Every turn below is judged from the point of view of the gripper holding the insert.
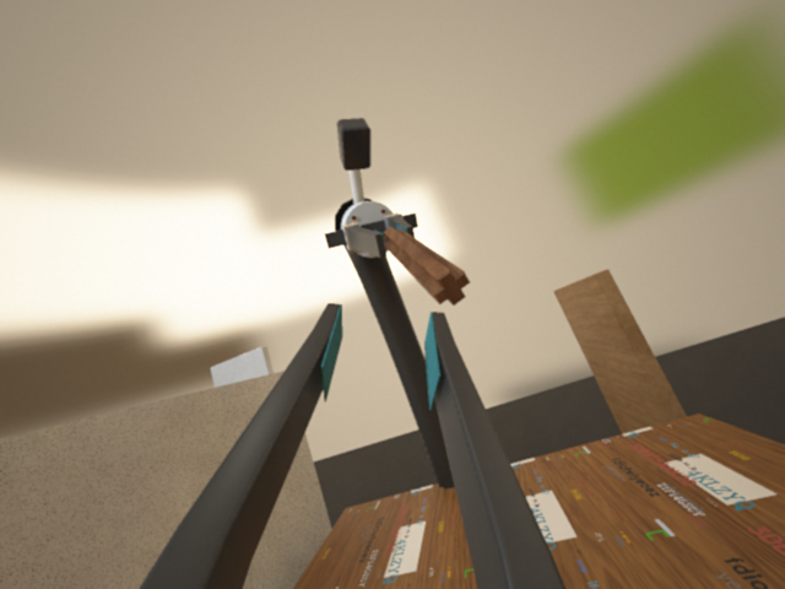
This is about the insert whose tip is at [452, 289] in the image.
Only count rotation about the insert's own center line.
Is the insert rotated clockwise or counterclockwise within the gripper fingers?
clockwise
